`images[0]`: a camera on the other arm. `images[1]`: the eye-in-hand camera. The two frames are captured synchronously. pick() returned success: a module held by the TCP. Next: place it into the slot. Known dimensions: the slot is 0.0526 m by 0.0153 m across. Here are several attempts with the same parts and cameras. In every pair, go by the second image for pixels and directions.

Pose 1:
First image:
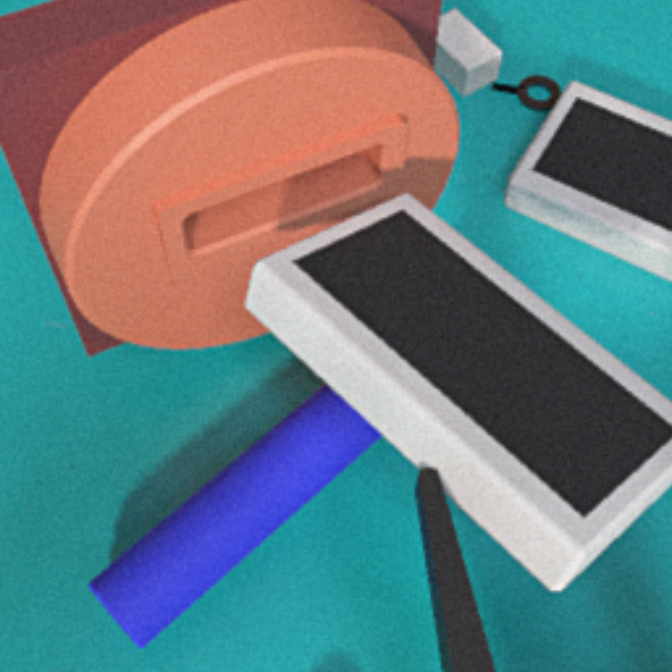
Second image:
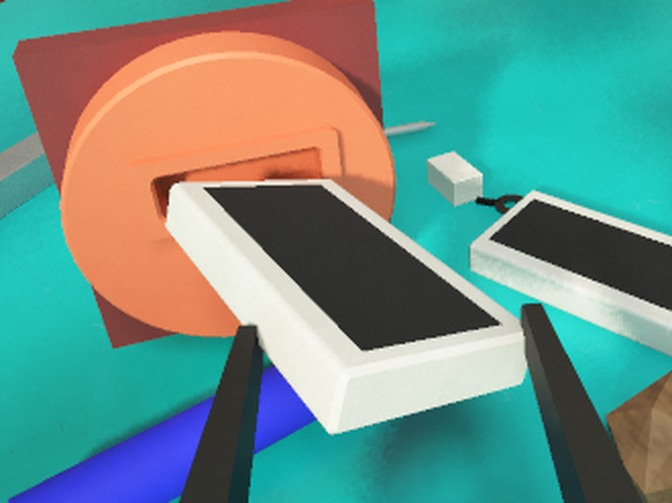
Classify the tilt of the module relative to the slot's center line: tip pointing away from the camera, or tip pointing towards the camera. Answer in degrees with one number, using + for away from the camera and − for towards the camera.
+1

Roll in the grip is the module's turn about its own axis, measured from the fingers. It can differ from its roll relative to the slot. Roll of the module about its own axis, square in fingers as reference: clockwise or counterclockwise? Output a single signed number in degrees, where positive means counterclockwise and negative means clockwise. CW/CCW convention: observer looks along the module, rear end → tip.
-18

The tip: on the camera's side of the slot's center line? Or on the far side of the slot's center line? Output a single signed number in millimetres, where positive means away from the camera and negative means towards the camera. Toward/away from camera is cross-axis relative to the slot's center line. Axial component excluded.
-4.5

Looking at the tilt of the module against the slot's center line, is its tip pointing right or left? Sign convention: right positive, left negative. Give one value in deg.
-18

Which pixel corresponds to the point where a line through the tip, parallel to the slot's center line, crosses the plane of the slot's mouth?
(245, 171)

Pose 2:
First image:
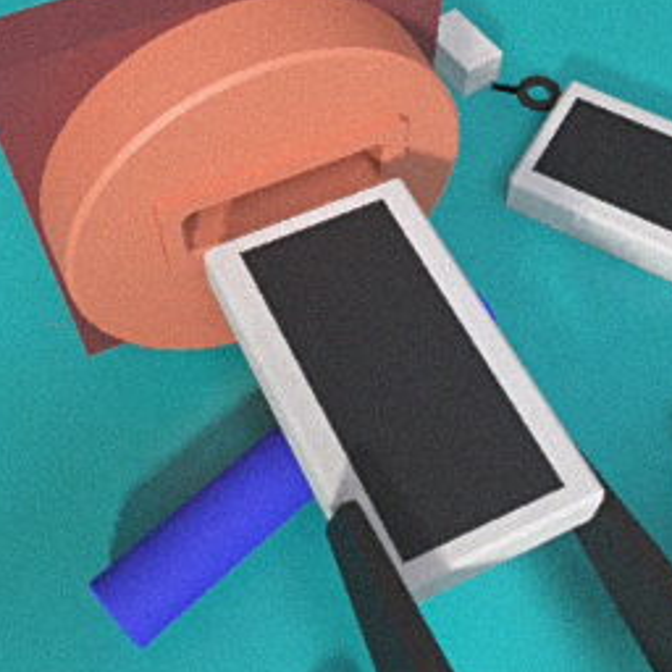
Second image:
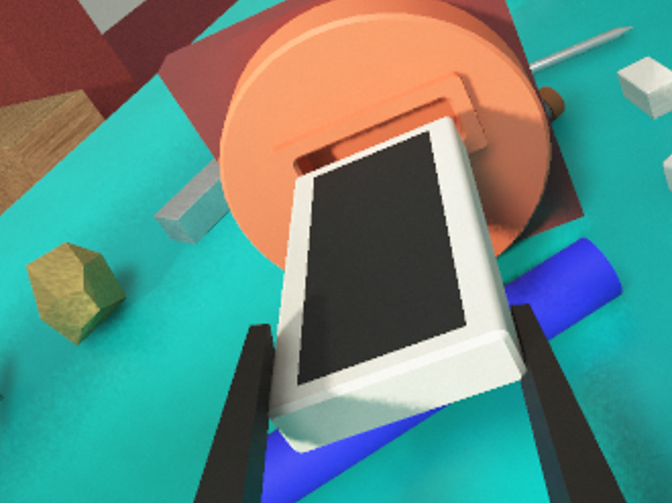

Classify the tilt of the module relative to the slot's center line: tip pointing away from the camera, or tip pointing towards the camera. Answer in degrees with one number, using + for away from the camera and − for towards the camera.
+1

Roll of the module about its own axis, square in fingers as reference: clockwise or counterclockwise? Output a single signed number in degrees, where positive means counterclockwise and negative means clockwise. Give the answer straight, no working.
+21

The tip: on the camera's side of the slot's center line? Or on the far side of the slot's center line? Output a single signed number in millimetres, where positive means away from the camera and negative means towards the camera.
-0.2

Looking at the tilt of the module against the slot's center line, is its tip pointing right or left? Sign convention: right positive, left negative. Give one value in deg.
0

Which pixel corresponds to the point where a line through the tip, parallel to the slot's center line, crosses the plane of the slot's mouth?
(379, 149)

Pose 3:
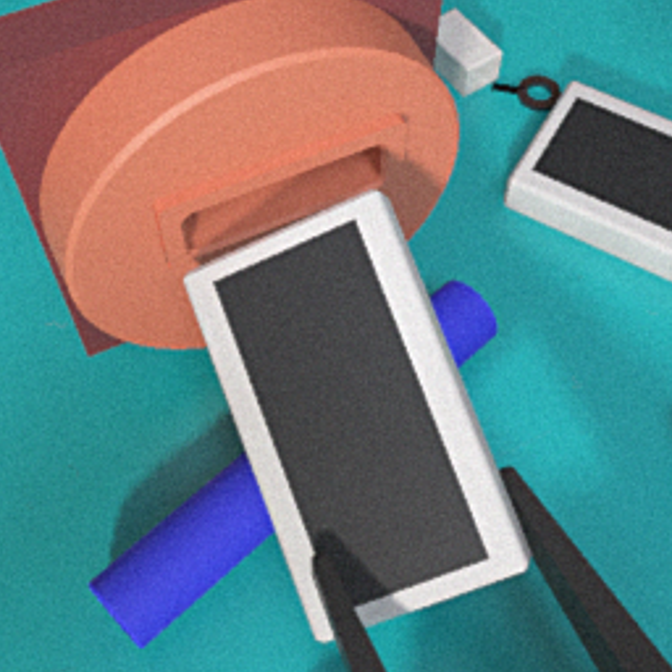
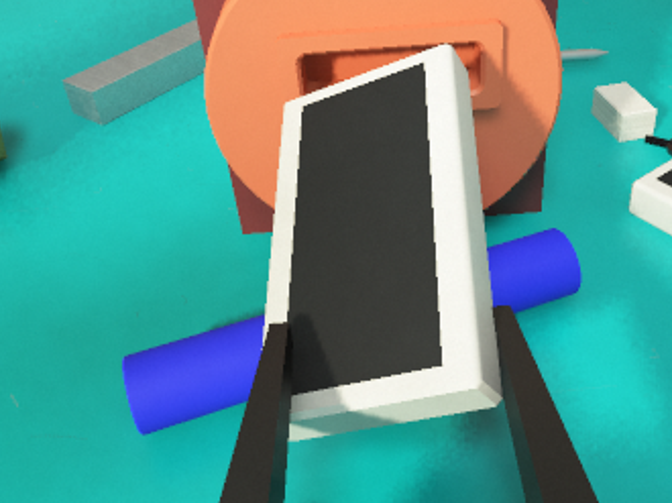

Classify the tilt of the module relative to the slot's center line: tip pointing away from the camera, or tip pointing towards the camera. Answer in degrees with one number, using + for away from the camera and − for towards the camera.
-20

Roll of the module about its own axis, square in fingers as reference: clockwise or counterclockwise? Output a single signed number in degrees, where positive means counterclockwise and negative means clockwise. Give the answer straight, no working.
+25

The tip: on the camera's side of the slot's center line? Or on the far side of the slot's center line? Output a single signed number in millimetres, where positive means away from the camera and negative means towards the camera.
-1.7

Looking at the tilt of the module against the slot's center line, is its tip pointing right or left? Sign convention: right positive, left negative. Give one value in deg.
+4

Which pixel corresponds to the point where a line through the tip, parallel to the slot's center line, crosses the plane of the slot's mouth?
(372, 71)
